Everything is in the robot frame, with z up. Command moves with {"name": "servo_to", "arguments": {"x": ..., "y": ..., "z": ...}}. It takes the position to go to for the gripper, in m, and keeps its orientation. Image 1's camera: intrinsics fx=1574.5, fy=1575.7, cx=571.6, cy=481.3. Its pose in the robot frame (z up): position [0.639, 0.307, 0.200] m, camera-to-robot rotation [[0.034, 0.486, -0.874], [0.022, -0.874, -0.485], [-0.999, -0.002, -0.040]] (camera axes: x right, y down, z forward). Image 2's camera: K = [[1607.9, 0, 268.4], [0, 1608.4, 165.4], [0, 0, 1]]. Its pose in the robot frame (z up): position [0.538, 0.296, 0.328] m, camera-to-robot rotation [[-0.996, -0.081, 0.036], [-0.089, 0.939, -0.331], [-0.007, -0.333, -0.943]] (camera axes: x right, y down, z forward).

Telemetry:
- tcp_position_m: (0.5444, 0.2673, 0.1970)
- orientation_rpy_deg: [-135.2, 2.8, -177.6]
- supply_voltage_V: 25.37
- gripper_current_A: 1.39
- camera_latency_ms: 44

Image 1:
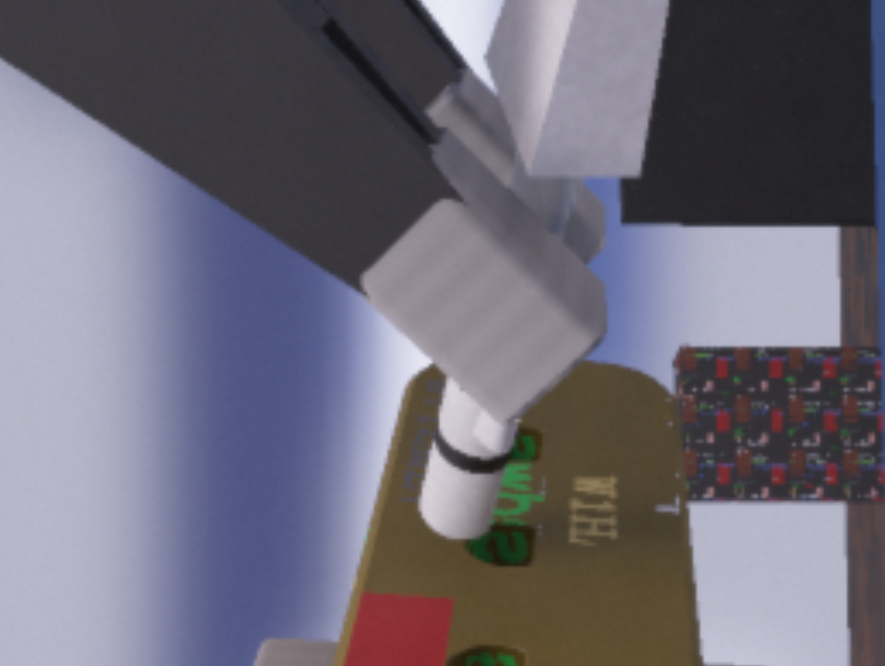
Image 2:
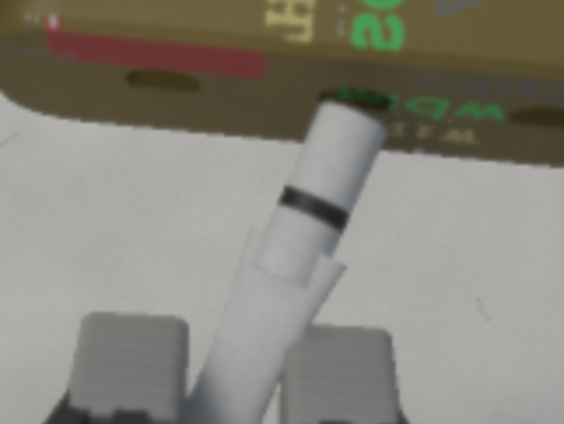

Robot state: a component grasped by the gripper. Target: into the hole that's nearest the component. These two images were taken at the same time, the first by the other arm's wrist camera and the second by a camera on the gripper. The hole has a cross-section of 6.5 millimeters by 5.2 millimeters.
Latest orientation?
[-135.2, 2.8, -177.6]
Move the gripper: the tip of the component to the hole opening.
{"name": "servo_to", "arguments": {"x": 0.5444, "y": 0.2644, "z": 0.1933}}
